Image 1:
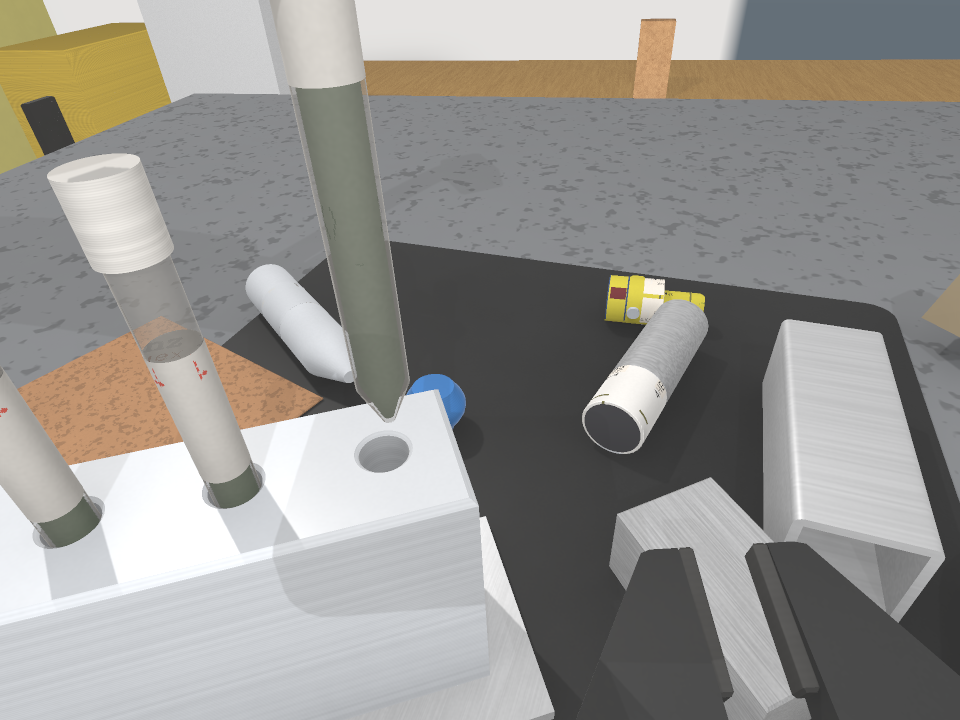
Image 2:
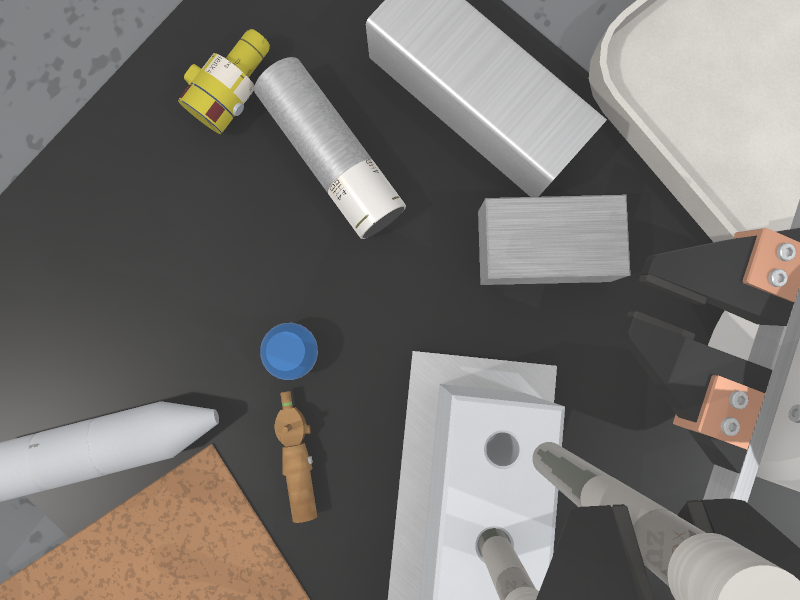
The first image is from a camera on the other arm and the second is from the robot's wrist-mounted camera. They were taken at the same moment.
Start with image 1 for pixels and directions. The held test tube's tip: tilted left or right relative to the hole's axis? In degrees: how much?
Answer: 0°

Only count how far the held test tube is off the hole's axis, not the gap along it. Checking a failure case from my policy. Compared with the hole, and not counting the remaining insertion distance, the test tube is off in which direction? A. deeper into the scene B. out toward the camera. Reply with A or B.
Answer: B

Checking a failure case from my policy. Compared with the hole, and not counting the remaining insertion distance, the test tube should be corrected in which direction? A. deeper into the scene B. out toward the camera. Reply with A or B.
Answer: A
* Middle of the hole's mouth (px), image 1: [383, 450]
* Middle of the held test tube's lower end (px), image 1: [389, 418]
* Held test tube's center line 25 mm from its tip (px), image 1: [364, 281]
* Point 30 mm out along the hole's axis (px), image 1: [355, 313]
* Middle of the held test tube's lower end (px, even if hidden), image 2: [542, 454]
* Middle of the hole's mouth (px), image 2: [503, 449]
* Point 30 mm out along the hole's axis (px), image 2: [523, 469]
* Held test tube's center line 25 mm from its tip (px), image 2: [567, 472]
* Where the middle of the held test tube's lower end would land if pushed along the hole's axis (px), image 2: [531, 445]
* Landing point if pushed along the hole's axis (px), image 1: [400, 479]
